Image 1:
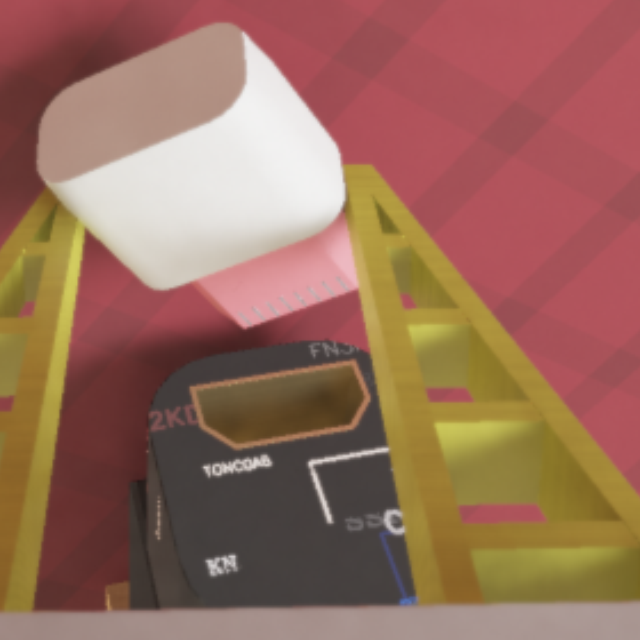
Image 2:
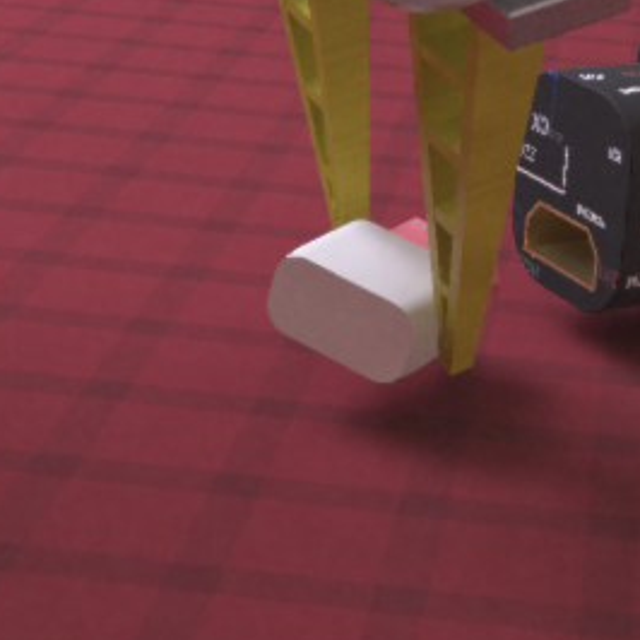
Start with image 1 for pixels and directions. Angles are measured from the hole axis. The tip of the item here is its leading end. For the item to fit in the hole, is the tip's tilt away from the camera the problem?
Yes
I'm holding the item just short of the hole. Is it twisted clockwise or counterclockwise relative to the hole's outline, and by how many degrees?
Clockwise, 13 degrees.
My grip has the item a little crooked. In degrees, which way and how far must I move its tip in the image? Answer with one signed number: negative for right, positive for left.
30°
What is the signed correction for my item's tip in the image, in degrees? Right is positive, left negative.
-30°
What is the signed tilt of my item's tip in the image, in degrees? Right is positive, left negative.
30°
